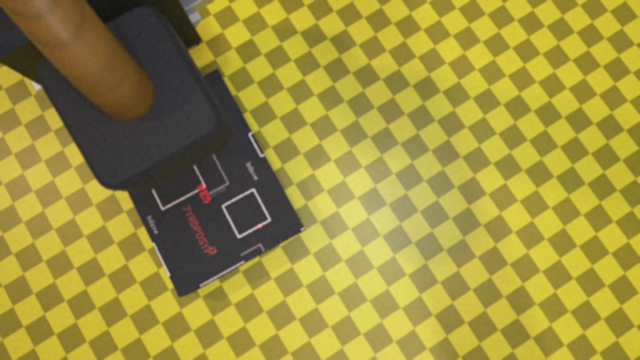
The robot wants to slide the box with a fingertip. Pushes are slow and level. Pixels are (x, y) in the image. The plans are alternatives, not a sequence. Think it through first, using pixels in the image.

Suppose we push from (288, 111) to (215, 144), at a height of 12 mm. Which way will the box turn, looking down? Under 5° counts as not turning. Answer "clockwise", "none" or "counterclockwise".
Center of mass: (204, 181)
Looking along the push, its line passes 15 mm right of the center of mass.
Pushing on the right turns it counterclockwise.
Answer: counterclockwise

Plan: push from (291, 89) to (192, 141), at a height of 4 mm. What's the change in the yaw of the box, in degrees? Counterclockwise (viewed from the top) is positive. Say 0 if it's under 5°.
Center of mass: (204, 181)
Looking along the push, its line passes 25 mm right of the center of mass.
Pushing on the right turns it counterclockwise.
Answer: 33

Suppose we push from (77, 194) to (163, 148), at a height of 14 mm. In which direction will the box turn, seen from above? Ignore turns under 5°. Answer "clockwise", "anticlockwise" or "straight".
Center of mass: (204, 181)
Looking along the push, its line passes 25 mm left of the center of mass.
Pushing on the left turns it clockwise.
Answer: clockwise

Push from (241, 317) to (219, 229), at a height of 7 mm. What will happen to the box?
Center of mass: (204, 181)
Looking along the push, its line passes 1 mm right of the center of mass.
That leaves almost no lever to turn it.
Answer: It slides along with almost no turn.

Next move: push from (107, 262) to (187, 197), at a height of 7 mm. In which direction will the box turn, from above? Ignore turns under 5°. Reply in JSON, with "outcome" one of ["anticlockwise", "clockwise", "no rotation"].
Center of mass: (204, 181)
The line of the push goes through the center of mass.
That leaves almost no lever to turn it.
Answer: {"outcome": "no rotation"}
